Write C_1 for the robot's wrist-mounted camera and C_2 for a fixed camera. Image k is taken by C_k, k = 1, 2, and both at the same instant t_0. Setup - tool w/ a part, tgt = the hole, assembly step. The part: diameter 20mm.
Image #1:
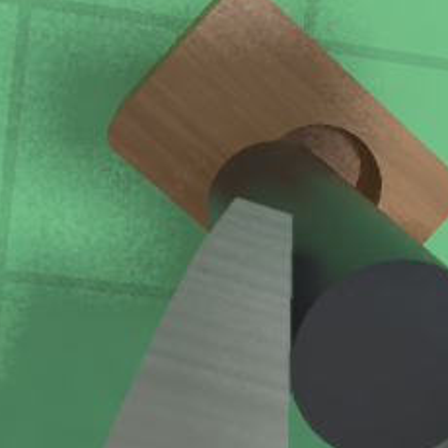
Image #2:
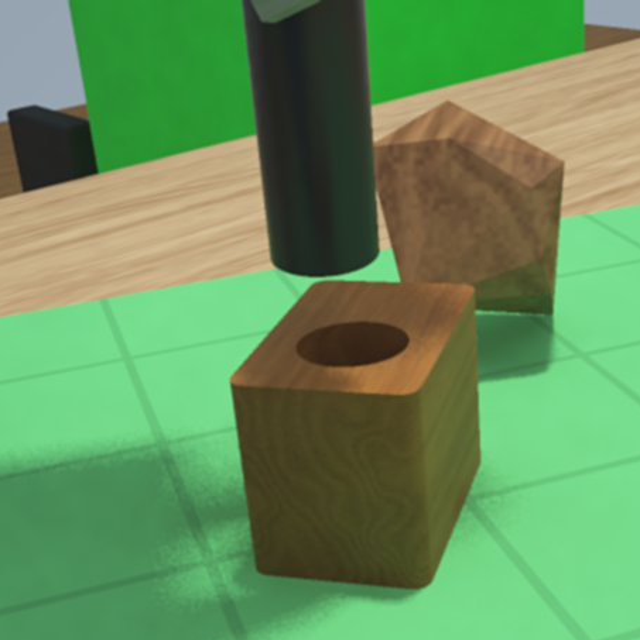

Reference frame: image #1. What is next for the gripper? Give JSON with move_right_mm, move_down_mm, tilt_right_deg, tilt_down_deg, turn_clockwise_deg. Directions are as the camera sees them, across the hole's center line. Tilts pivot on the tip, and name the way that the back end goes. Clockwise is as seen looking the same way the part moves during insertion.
{"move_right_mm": 8.5, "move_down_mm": 0.0, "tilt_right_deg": -6, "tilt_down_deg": -2, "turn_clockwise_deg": 0}

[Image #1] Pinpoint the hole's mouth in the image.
[318, 187]

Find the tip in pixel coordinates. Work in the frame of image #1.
[273, 206]

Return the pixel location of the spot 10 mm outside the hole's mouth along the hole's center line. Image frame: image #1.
[326, 198]

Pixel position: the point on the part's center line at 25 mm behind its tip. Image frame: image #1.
[307, 250]

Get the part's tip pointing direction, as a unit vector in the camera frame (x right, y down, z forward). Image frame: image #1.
[-0.24, -0.23, 0.94]

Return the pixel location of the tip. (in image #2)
[325, 253]

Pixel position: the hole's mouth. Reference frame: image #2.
[352, 343]

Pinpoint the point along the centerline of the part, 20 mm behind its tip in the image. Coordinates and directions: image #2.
[316, 147]

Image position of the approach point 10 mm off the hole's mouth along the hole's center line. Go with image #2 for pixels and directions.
[348, 292]

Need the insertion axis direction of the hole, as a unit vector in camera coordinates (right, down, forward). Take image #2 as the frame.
[0.06, 0.89, 0.45]

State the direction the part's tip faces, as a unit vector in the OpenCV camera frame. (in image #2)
[0.04, 0.84, 0.54]

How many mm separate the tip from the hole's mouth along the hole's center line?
15 mm

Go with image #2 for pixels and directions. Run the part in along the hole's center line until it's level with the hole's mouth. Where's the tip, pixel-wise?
[332, 329]

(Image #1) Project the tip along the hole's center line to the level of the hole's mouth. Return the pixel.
[266, 188]
